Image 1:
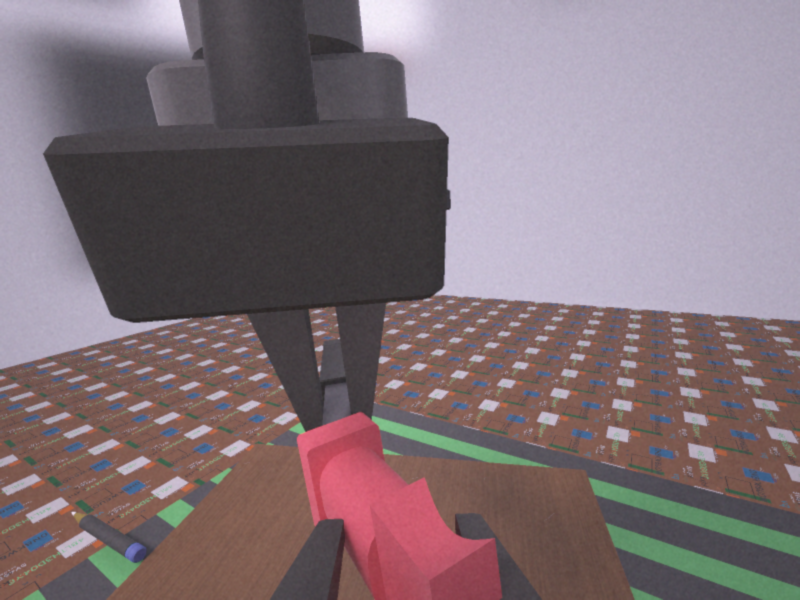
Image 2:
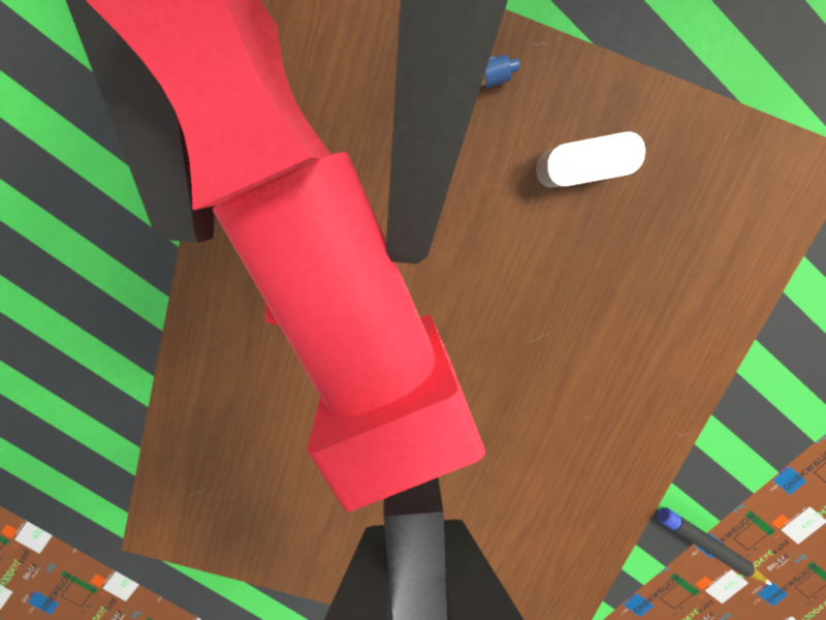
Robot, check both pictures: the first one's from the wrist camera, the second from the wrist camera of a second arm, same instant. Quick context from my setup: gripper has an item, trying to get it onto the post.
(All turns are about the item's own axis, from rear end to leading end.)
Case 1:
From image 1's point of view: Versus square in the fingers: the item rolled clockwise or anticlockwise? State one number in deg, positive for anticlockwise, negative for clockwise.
+8

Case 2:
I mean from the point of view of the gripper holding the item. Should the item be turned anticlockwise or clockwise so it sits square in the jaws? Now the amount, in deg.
Clockwise, 8°
